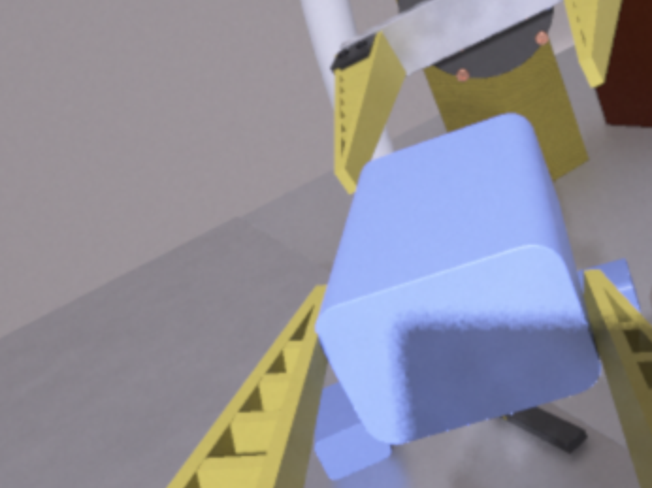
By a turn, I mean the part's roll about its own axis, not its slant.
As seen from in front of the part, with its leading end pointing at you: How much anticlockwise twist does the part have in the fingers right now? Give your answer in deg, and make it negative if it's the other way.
-18
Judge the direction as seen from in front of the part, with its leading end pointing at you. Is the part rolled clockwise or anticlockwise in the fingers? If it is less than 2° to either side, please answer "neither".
clockwise
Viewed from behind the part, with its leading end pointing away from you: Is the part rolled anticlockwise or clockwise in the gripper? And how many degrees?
anticlockwise, 18°
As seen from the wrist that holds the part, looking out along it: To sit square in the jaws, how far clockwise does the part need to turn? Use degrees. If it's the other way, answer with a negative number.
+18
